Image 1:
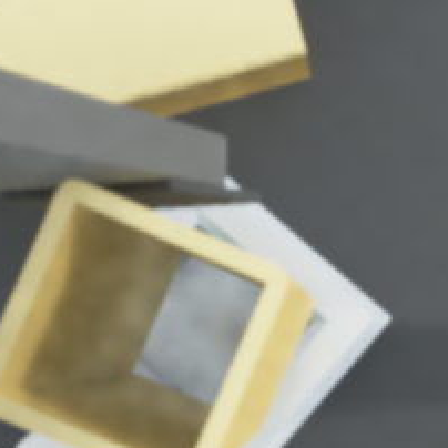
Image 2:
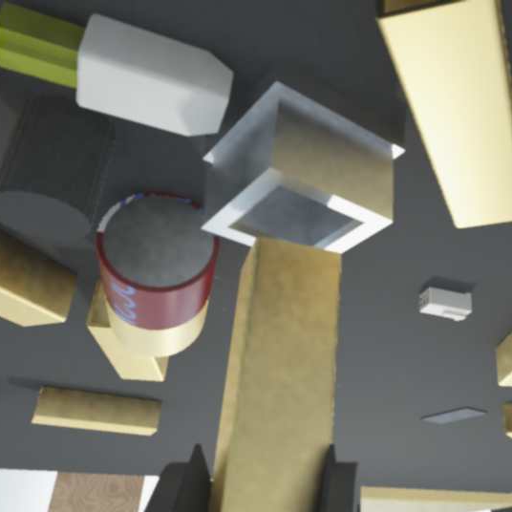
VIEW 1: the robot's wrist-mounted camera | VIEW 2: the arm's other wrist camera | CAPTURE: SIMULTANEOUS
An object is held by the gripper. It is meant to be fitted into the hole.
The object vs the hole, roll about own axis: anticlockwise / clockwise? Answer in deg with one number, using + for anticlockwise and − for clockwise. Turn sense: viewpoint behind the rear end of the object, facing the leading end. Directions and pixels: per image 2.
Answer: 17.6
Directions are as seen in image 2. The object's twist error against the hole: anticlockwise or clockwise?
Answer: The twist error is anticlockwise.
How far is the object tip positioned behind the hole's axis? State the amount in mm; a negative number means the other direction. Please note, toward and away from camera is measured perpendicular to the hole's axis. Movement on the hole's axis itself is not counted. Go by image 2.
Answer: 2.9
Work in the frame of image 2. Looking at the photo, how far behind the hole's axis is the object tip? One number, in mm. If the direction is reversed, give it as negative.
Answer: 2.9
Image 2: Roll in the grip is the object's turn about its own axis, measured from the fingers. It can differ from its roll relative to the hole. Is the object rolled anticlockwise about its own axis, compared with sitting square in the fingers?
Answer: No
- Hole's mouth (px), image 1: [204, 330]
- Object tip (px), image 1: [217, 338]
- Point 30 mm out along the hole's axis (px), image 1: [175, 329]
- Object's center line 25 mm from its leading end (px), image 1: [195, 338]
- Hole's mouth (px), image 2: [295, 225]
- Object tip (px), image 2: [290, 262]
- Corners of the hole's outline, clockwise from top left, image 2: [235, 227], [280, 190], [357, 222], [308, 253]
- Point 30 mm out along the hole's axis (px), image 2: [284, 343]
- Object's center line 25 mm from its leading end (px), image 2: [280, 364]
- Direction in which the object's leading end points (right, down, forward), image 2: [0.00, -0.89, 0.46]
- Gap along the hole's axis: 8.9 mm
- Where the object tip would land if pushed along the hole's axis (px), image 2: [293, 230]
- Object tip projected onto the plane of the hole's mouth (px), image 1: [224, 338]
